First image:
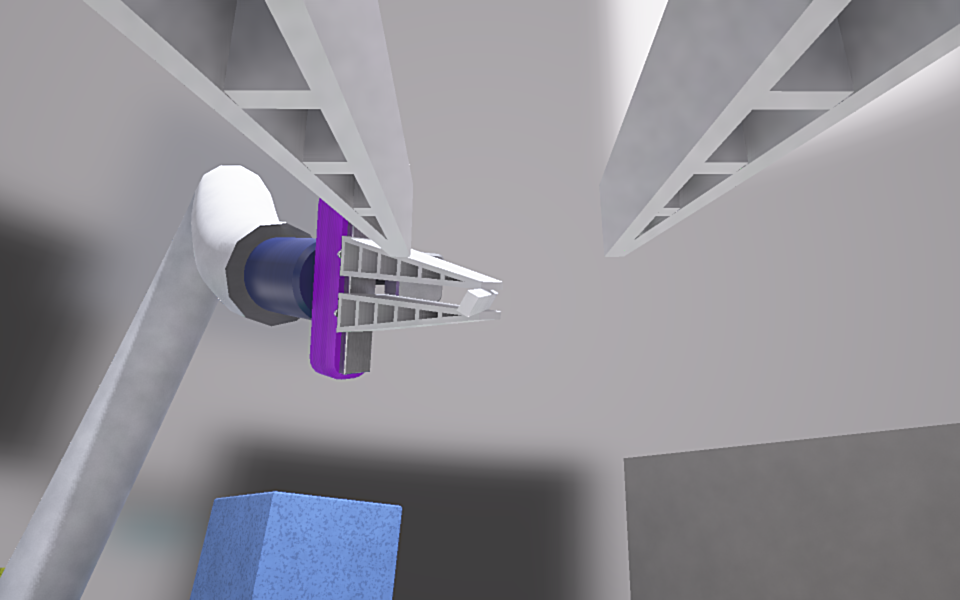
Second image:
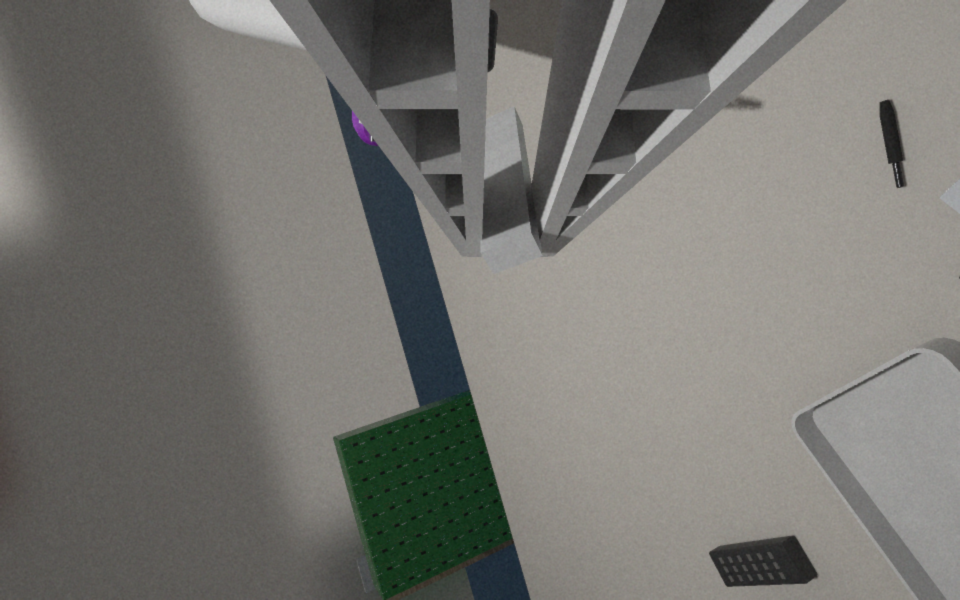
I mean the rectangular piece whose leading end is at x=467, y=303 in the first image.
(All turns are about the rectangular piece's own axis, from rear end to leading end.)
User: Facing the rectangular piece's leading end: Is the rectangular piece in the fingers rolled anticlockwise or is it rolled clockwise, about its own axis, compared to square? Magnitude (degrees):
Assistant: 26° clockwise

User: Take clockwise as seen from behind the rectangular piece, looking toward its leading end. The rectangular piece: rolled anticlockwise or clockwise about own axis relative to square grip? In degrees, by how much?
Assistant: 26° anticlockwise

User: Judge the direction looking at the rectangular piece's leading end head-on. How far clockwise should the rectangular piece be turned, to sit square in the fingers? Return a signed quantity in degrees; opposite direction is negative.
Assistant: -26
